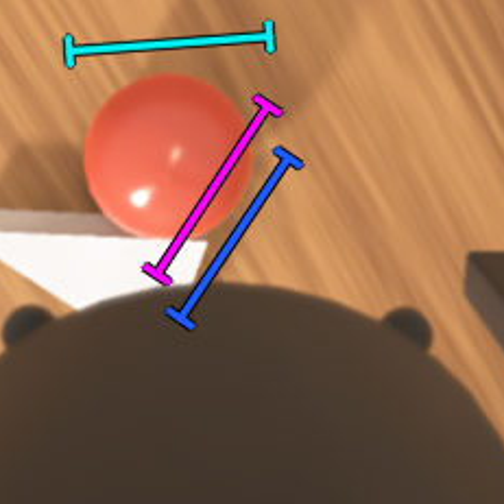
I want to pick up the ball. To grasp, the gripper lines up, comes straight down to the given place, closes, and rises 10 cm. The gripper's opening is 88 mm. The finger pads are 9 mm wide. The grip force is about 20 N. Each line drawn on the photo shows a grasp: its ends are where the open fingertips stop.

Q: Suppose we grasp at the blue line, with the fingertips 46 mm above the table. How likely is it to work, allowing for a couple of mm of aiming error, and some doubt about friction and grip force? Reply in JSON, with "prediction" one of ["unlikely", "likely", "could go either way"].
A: {"prediction": "unlikely"}
